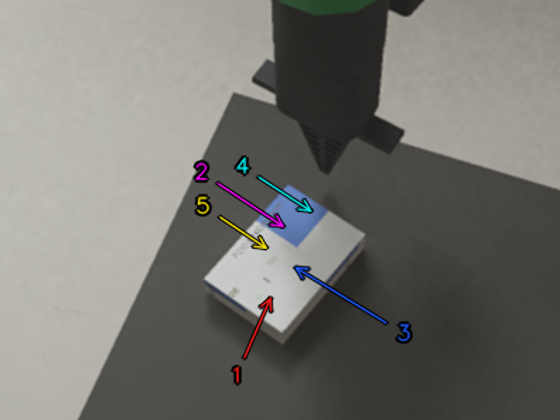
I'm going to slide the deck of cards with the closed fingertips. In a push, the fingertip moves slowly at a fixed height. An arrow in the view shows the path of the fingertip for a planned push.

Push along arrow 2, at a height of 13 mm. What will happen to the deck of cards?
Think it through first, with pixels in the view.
The push goes from (217, 183) to (282, 226).
In the view, it goes mostly right.
The center of mass is at (285, 262).
The push's line passes above the center of mass.
Pushing right, above the center of mass, turns it clockwise.
Answer: It slides, and turns clockwise by about 15° (seen from above).
